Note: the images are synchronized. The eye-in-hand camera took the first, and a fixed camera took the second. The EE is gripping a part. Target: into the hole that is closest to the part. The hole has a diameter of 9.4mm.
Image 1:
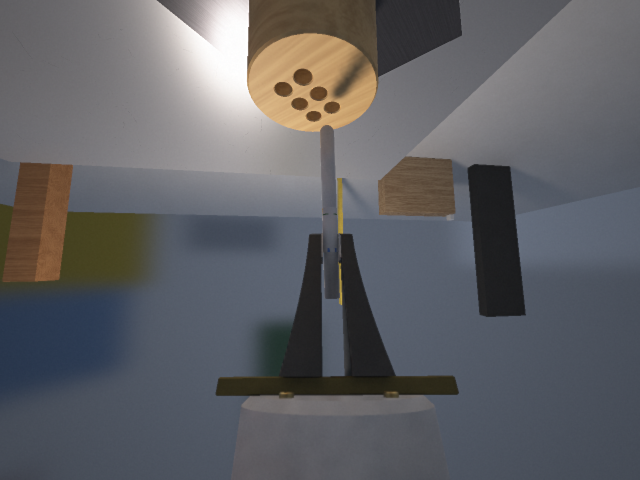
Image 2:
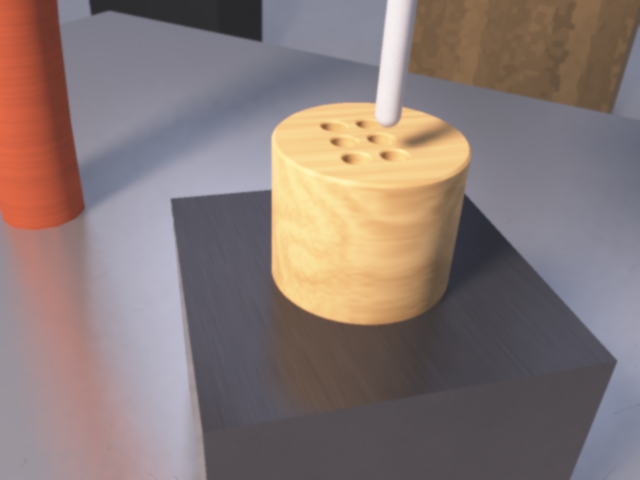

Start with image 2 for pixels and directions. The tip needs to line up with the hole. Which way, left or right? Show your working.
Tip at (386, 126), hole at (394, 155)
Gap along the axis ≈ 10.4 mm
Pushed straight in, it lands at (383, 155)
Its miss has a component of 10.9 px left
Scale that way ≈ 2.99 px/mm
Offset = 10.9 / 2.99 = 3.6 mm
Answer: right

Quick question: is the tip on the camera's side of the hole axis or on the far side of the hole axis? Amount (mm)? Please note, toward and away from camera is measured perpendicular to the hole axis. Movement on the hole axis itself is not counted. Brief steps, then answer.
Image 2: tip at (386, 126), hole at (394, 155)
Image 1: tip at (326, 126), hole at (332, 107)
Let g be the gap along the axis, d the offset away from image 2's camera, and s the offset to the right in image 2
s ≈ -3.6 mm
In image 2 it looks 8.9 mm out along the axis: 0.91 g + 0.42 d = 8.9
In image 1 it looks 9.4 mm out along the axis: 0.8 g - 0.59 d - 0.09 s = 9.4
Solving: g = 10.4 mm, d = -1.3 mm
Answer: 1.3 mm to the camera's side
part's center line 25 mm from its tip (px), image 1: (328, 166)
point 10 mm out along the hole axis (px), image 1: (332, 123)
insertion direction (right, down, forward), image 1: [-0.01, -0.99, 0.11]
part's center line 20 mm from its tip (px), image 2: (394, 66)
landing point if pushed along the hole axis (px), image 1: (326, 110)
